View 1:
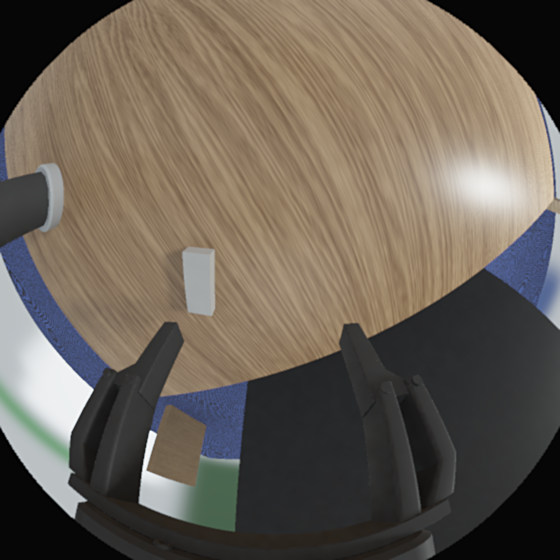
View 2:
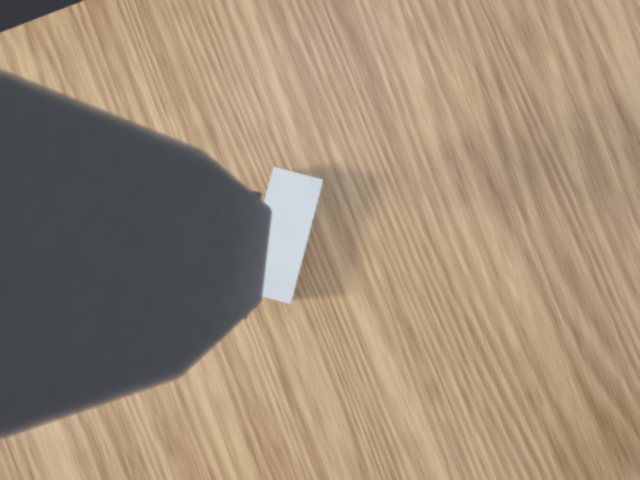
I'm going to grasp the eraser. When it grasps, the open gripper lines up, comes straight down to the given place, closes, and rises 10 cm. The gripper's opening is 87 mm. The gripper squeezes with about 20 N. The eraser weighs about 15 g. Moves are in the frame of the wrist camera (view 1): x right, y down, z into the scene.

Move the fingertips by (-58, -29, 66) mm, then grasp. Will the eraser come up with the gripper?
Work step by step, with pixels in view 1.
Open fingertips: (161, 280) and (249, 279)
Their height above the table: 5 mm
Way in: clear.
The fingers overlap it by 8 mm from their tips.
Width at the pads: 25 mm
Once gripped, the pads press on it about 5° from head-on.
Weight: about 15 g
Center of mass: (199, 282), 2 mm horizontally from the middle of where it's gripped
The pads can hold that.
Answer: Yes.

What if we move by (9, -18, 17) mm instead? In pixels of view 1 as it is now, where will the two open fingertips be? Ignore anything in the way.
(205, 299) and (348, 298)

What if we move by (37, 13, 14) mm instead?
(250, 351) and (385, 343)
